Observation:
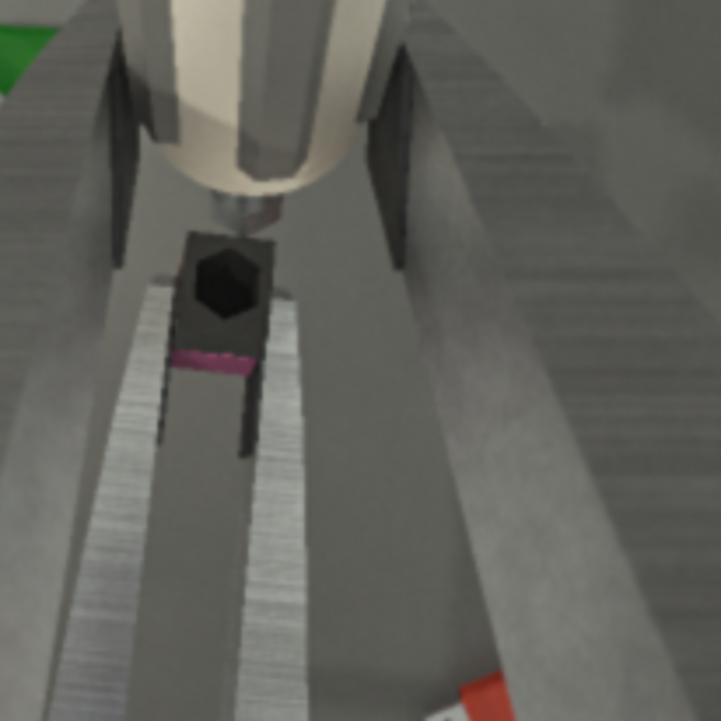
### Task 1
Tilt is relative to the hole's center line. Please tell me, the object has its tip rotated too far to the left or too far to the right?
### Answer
Too far to the right.
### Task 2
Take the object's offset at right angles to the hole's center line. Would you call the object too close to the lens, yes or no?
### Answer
No
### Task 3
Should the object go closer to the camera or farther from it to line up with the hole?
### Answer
Closer
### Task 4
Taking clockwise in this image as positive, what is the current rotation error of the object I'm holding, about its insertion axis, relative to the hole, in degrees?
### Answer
-5°
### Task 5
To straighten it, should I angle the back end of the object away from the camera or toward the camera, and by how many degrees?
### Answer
Away from the camera, 2 degrees
